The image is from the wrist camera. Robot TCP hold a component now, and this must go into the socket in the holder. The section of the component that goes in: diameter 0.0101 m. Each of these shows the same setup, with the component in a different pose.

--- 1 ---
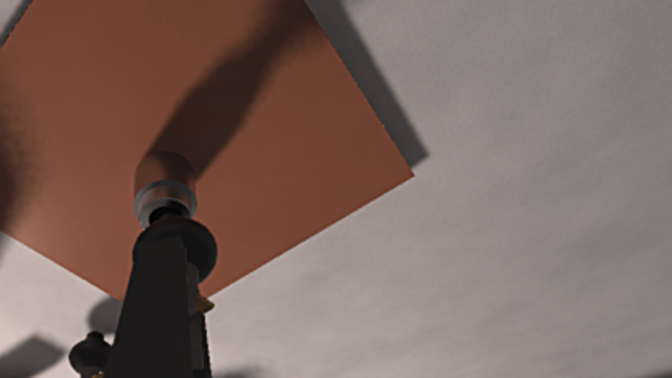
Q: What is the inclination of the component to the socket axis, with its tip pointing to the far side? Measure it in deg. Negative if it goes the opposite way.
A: 0

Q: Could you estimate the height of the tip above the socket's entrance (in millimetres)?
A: 2.9

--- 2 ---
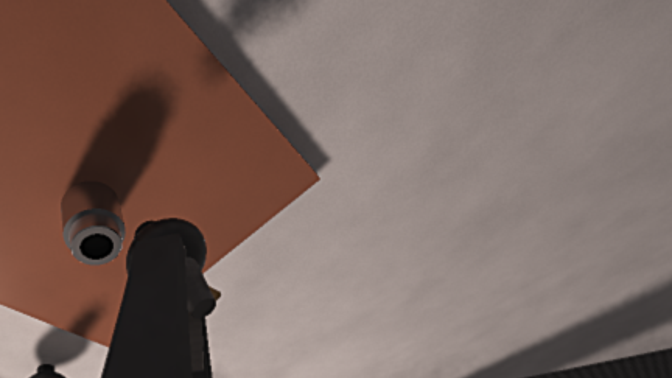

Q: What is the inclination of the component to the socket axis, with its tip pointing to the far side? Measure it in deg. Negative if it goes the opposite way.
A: 2

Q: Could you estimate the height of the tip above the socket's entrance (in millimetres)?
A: 3.4

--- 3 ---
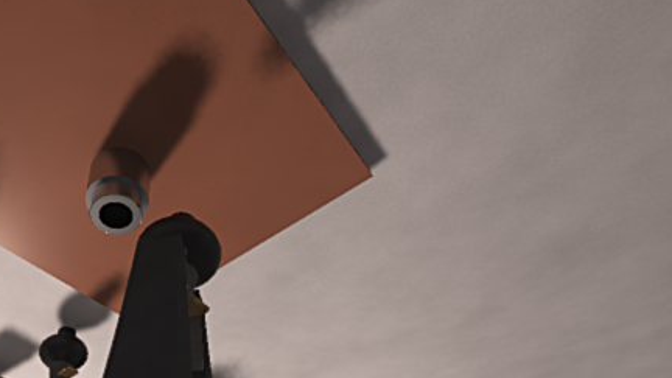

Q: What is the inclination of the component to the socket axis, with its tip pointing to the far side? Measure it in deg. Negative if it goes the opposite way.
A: 0

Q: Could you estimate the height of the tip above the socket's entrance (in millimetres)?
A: 3.8

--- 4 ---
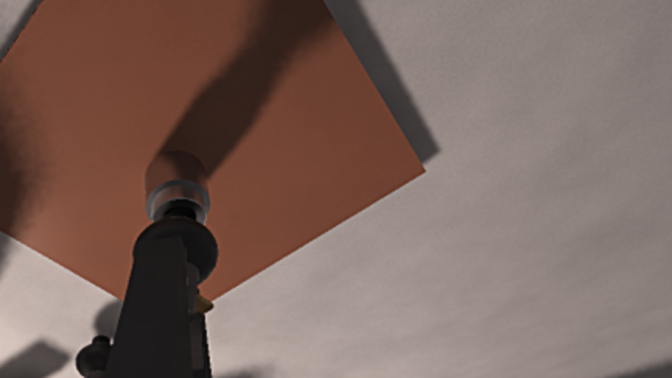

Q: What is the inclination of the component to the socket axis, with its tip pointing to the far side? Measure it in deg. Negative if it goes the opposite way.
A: 0

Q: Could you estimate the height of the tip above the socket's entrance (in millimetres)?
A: 1.0

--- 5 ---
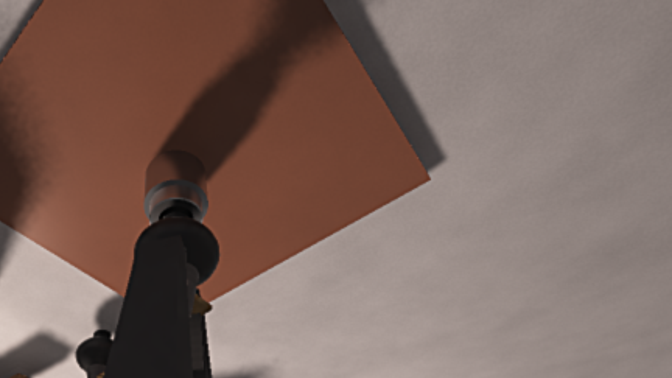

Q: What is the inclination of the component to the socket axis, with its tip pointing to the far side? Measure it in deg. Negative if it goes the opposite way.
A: 0

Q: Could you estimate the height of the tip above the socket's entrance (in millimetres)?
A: 1.8

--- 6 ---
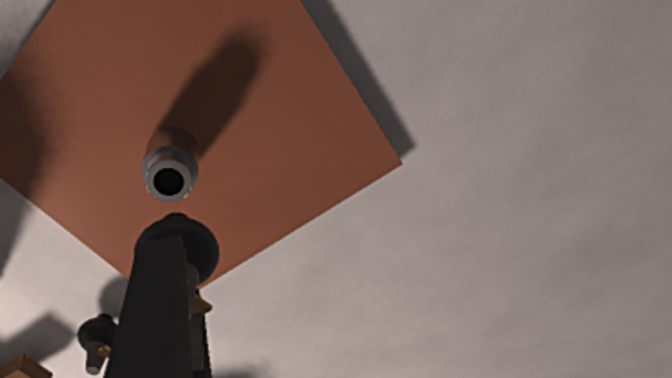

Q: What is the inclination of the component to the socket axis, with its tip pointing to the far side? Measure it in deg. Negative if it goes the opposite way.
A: -7

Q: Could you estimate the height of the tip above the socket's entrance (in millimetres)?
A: 27.9
